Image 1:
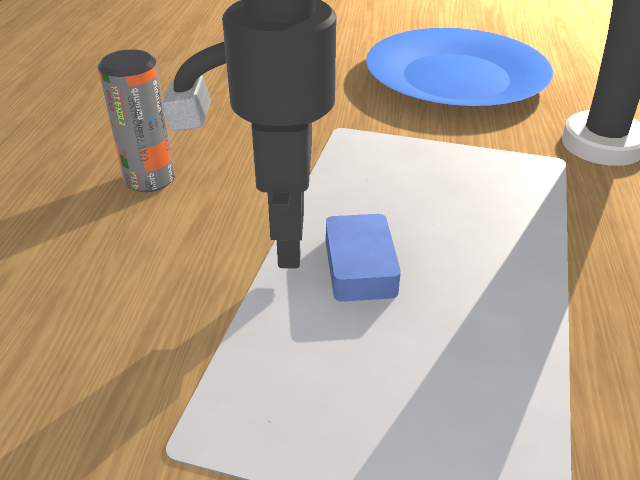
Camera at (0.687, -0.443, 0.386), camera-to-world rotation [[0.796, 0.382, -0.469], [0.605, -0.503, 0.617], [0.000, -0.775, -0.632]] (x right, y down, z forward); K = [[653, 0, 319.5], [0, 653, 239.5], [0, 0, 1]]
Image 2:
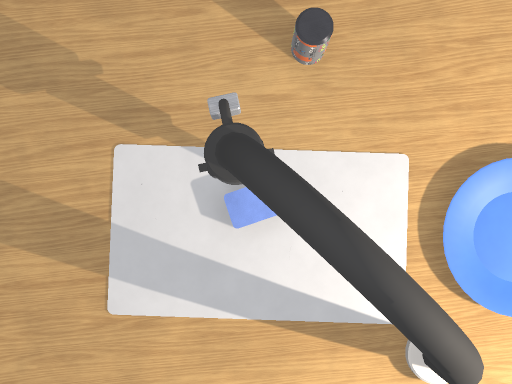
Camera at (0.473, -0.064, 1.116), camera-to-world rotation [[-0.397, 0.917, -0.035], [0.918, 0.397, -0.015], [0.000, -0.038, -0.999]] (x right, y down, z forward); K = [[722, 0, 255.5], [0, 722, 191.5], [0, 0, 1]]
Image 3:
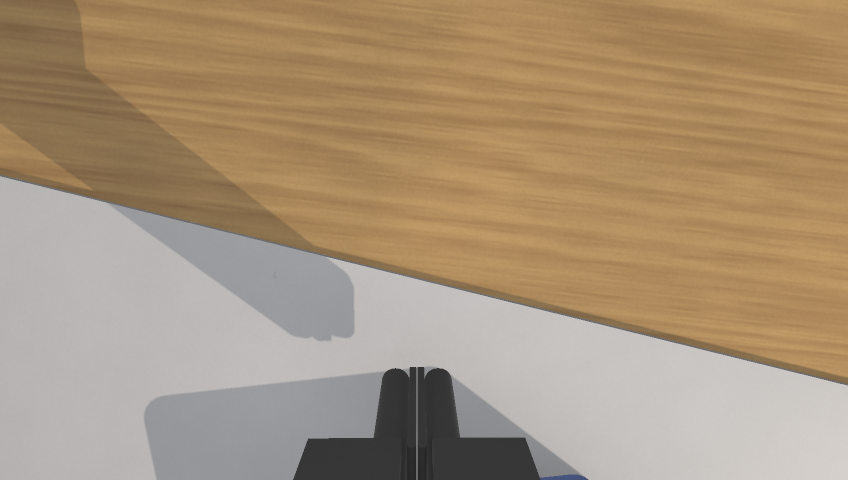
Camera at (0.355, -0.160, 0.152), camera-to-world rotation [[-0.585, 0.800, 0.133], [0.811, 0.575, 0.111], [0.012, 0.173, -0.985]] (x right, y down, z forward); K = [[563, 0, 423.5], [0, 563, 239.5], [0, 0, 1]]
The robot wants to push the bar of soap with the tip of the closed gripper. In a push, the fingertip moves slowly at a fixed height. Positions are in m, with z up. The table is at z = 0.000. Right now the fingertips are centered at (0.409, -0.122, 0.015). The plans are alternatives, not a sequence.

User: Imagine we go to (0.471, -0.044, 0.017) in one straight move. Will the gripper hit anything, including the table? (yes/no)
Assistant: yes

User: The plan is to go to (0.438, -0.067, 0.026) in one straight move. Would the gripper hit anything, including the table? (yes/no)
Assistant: yes

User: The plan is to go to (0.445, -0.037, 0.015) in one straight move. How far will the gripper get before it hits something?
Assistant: About 0.030 m
